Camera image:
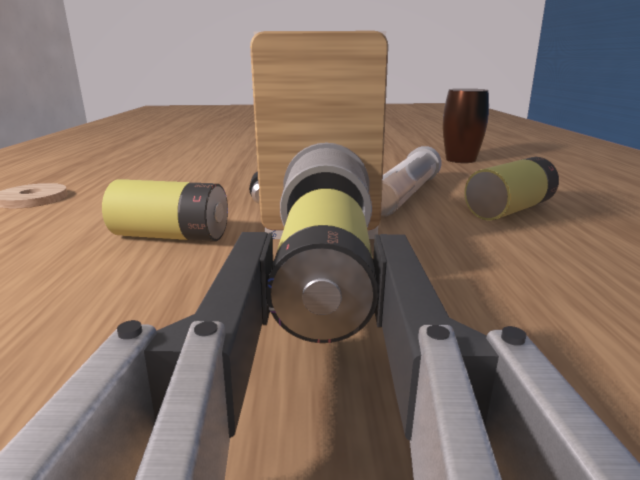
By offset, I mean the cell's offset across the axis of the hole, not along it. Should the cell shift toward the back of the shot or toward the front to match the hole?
Toward the front
